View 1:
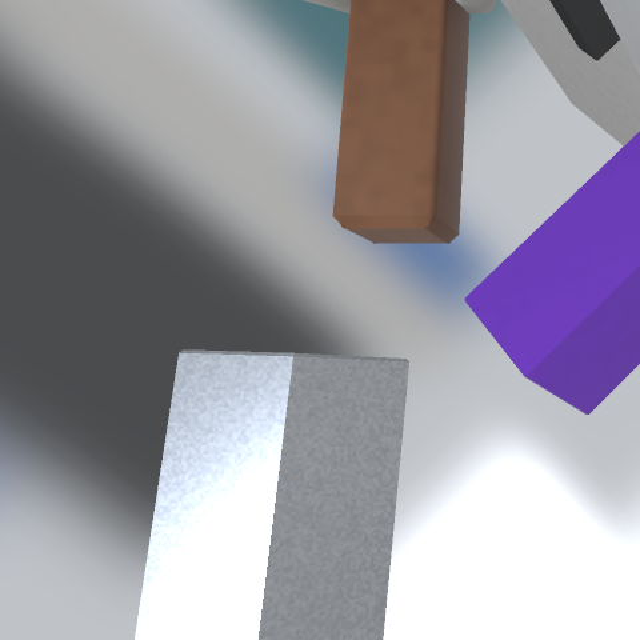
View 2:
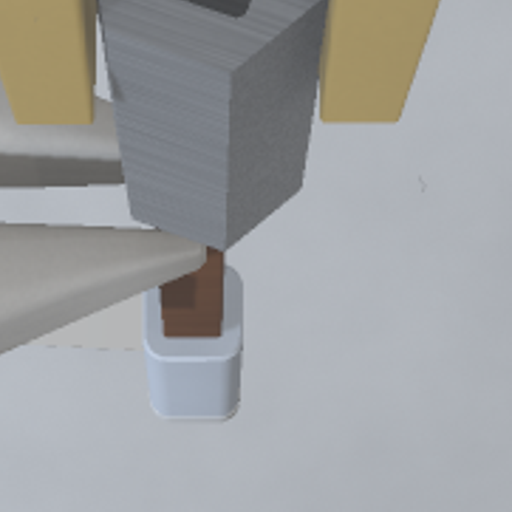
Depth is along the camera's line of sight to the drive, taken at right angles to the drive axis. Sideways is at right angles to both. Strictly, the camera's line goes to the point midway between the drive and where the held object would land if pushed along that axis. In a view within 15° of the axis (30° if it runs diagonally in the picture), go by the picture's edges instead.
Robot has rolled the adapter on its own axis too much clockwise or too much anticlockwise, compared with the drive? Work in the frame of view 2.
clockwise
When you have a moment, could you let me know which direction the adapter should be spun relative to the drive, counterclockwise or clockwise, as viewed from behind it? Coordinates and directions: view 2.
Counterclockwise
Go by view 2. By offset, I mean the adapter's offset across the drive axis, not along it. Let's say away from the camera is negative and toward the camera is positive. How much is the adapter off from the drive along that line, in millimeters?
+9 mm
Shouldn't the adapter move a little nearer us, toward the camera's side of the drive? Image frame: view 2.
No
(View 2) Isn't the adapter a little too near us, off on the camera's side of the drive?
Yes
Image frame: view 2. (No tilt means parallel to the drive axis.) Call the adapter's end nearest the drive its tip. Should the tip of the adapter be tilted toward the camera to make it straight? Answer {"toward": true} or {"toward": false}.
{"toward": true}
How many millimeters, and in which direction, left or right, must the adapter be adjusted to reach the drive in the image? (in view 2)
2 mm, left
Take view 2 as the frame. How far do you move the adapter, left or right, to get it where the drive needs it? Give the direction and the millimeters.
2 mm left
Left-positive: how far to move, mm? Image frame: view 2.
2 mm
